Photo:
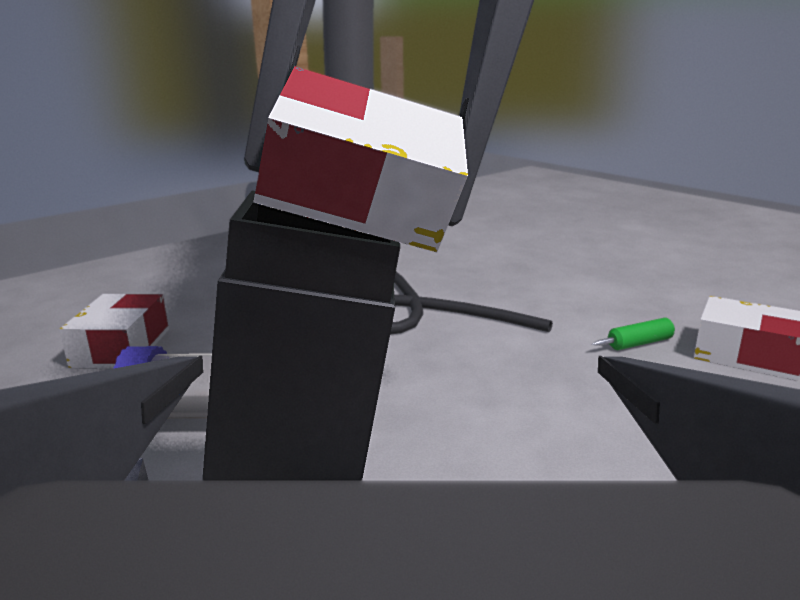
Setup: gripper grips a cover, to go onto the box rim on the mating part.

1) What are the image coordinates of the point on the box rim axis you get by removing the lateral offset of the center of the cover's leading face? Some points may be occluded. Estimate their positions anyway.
(324, 189)

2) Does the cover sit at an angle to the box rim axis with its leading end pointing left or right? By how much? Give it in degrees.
left, 6°

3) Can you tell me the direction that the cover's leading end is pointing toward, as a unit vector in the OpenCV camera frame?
[-0.29, 0.75, 0.59]

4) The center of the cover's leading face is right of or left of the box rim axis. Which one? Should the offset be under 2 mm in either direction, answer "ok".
right

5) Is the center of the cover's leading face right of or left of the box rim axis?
right

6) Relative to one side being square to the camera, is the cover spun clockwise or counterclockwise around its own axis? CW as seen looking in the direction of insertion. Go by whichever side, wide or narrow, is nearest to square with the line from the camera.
counterclockwise

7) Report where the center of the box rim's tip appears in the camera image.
(321, 216)

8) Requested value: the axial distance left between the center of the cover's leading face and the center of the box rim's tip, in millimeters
7.7 mm

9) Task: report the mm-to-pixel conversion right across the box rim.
3.7

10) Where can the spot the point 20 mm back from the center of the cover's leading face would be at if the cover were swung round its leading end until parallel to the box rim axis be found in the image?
(365, 118)

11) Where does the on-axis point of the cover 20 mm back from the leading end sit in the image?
(373, 126)

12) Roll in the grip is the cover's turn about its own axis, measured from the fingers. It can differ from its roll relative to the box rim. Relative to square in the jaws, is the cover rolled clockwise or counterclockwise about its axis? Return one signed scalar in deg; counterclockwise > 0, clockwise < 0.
0

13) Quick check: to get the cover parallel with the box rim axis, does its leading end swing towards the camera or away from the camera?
towards

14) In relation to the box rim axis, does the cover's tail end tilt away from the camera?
no

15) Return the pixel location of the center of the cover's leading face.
(353, 194)
